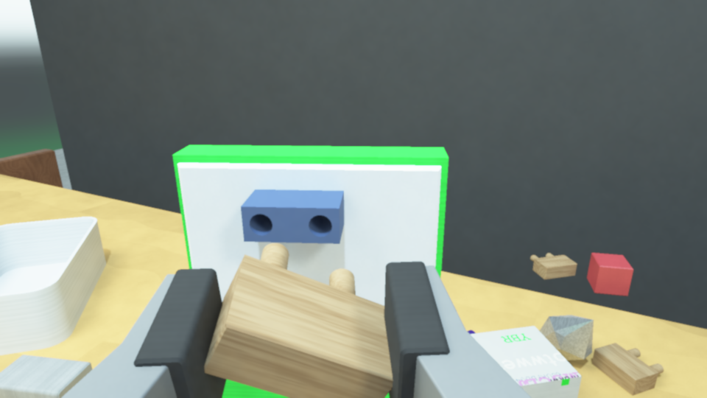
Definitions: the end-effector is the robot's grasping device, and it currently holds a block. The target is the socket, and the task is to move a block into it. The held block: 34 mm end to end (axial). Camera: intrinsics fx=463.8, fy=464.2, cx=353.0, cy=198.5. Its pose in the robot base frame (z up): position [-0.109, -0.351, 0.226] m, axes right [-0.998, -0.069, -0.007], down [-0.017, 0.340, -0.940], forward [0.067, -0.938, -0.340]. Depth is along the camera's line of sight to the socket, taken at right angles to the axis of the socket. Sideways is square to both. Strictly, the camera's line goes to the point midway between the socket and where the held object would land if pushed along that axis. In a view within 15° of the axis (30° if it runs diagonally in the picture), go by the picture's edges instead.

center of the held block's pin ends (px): (309, 265)
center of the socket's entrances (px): (290, 225)
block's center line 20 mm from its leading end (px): (305, 323)
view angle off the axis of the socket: 26 deg
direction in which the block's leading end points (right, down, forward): [-0.04, -0.48, 0.87]
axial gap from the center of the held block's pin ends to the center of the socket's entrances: 24 mm
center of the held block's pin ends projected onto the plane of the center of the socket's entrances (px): (322, 226)
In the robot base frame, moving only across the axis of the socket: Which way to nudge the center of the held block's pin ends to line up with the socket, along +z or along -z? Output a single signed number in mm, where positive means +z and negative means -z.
0
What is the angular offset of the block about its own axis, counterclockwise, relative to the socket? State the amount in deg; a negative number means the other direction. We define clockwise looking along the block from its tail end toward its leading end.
-28
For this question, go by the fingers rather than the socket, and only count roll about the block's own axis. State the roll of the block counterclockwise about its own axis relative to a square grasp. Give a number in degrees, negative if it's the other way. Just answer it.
-28
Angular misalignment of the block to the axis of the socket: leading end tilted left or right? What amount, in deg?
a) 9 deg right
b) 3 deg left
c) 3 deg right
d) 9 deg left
d
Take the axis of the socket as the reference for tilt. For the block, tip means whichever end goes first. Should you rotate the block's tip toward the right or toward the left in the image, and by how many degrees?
Toward the right, 9°
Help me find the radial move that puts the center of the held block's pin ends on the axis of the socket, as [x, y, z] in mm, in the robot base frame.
[9.4, 0.0, 0.2]
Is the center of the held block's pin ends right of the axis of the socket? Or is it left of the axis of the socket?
right
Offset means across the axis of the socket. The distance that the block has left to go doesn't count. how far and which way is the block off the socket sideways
9 mm right
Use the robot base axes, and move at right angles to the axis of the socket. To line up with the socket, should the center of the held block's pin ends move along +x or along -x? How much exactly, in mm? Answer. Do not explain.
9 mm +x
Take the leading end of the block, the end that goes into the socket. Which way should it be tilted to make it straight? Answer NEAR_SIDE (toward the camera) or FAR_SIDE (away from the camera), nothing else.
FAR_SIDE
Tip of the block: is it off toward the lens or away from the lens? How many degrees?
Toward the lens, 6°
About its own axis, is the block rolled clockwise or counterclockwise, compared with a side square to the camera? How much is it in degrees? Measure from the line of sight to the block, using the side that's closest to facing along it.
21 deg clockwise
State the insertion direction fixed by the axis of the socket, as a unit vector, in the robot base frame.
[0.00, -1.00, 0.00]
